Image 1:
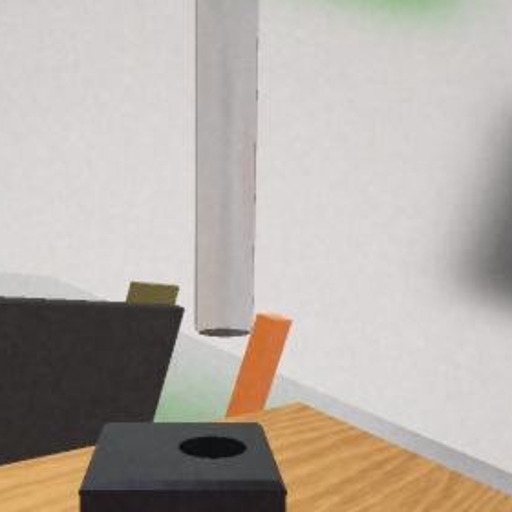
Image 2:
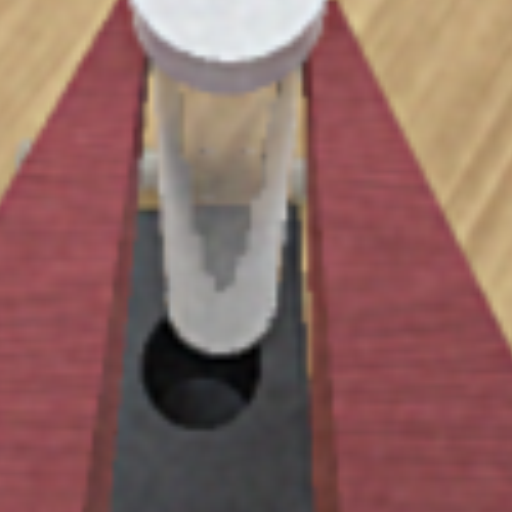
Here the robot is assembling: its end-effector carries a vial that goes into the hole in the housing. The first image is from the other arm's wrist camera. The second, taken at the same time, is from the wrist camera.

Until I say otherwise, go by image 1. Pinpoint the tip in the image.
(224, 332)
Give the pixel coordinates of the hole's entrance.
(212, 446)
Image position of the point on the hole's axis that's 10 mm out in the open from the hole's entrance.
(212, 399)
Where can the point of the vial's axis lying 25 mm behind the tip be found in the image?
(225, 203)
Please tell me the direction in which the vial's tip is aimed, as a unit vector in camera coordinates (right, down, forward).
[0.00, 0.98, 0.21]
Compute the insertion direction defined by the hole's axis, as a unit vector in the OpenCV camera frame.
[0.00, 0.98, 0.21]
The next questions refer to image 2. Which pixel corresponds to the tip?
(221, 297)
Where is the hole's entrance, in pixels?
(201, 365)
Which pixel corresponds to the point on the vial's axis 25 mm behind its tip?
(223, 226)
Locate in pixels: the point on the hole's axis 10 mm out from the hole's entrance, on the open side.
(201, 343)
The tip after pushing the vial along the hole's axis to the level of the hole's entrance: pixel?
(219, 351)
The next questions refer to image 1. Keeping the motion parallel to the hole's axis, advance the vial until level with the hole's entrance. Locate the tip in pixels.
(222, 444)
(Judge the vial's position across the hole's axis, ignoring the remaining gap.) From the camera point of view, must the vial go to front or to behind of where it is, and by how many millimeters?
To front, 1.5 mm
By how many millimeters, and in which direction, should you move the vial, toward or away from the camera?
1.5 mm toward the camera
